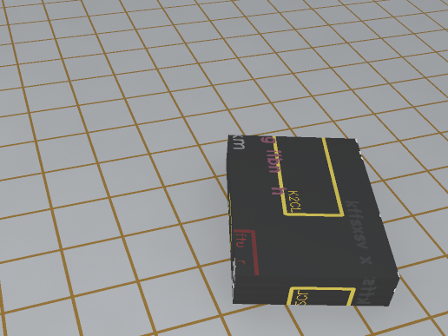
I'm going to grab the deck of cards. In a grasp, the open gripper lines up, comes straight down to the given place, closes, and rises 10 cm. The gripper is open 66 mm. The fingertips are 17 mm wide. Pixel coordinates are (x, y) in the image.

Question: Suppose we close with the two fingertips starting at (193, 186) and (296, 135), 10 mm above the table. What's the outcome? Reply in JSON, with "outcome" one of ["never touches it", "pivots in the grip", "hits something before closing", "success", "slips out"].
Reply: {"outcome": "slips out"}
